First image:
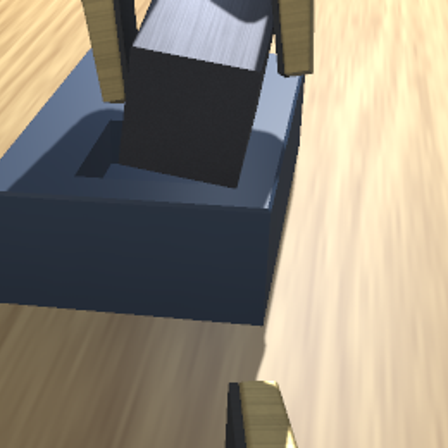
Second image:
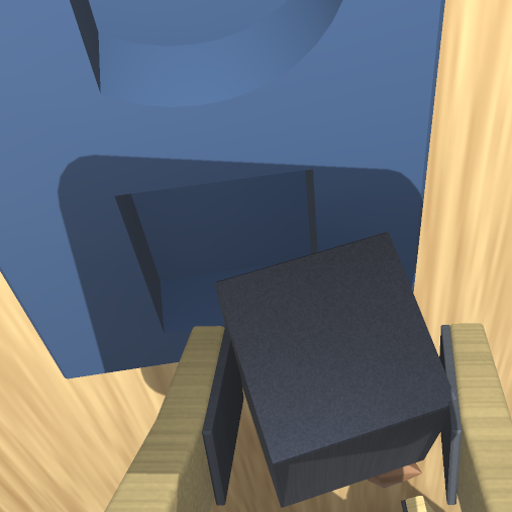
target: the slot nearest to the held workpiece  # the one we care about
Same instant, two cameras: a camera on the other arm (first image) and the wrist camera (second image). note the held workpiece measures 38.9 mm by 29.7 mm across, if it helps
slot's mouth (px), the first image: (150, 149)
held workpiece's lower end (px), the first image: (191, 134)
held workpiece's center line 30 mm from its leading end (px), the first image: (209, 23)
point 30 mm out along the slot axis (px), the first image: (149, 34)
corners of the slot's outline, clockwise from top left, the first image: (109, 120), (220, 125), (197, 183), (74, 176)
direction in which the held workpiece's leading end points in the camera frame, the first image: [-0.08, 0.65, 0.76]
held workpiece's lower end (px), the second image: (303, 302)
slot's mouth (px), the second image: (230, 260)
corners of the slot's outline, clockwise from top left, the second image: (114, 196), (313, 169), (321, 310), (164, 333)
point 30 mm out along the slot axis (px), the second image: (249, 406)
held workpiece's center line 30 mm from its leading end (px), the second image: (357, 455)
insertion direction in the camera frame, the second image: [-0.17, -0.85, 0.50]
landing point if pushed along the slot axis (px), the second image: (297, 271)
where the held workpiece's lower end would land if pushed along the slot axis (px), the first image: (190, 161)

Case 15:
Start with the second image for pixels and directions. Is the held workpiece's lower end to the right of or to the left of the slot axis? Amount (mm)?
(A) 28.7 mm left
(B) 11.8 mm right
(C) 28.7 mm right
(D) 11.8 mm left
B

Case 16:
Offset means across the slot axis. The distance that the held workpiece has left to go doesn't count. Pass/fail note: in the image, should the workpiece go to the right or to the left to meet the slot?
To the left

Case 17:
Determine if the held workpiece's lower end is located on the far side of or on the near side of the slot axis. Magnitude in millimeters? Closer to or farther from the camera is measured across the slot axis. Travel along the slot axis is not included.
far side, 6.3 mm

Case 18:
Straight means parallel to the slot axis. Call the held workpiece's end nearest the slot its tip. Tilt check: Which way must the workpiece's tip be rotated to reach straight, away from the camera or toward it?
The tip must be rotated 11° away from the camera.

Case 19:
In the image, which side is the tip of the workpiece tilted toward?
Left

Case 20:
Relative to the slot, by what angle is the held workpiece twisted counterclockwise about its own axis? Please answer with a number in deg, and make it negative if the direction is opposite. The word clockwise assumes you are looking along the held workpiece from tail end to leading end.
0

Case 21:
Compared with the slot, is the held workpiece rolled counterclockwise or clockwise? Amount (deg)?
0°

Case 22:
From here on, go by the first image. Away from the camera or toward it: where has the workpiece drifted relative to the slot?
Toward it
